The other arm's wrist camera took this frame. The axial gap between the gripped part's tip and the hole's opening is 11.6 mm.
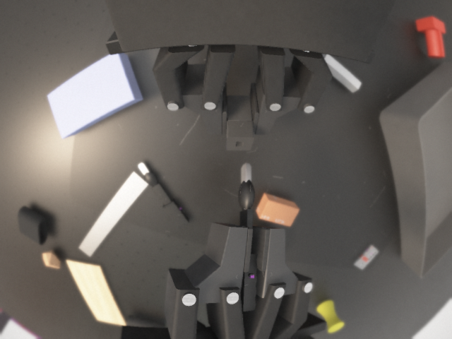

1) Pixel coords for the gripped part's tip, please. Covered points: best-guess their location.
[246, 164]
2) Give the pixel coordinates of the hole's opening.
[239, 144]
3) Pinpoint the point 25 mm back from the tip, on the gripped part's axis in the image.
[246, 221]
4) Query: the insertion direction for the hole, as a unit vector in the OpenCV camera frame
[-0.01, -0.94, 0.33]
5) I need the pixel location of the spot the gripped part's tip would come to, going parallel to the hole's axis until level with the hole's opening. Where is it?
[245, 140]
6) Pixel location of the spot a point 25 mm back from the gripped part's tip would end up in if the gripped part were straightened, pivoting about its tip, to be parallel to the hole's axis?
[248, 221]
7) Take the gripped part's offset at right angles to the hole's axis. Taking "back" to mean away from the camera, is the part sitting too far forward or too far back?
too far forward
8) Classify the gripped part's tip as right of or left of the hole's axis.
right
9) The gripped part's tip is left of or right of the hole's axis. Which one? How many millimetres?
2.8 mm right
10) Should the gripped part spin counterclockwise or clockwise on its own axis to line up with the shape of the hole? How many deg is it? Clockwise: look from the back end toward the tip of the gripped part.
Can't tell exactly from this view: probably between 2° clockwise and 39° counterclockwise. A closer look or another angle would help.
